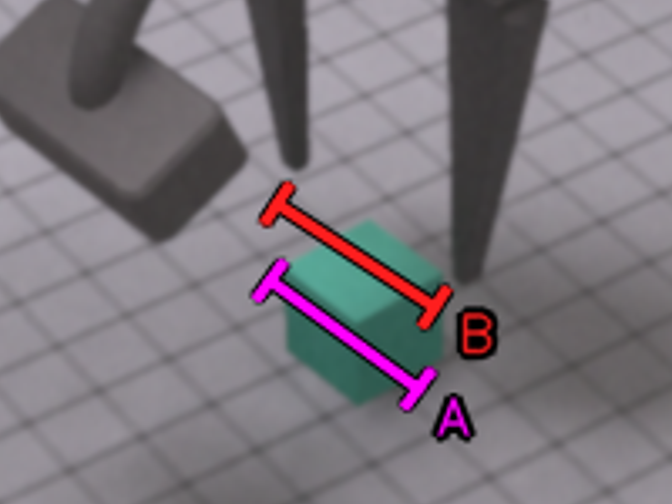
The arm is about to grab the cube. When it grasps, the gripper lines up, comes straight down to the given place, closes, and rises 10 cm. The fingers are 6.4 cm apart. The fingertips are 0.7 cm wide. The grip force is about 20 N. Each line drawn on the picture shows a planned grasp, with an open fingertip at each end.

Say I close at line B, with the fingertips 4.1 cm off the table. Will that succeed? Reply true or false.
false
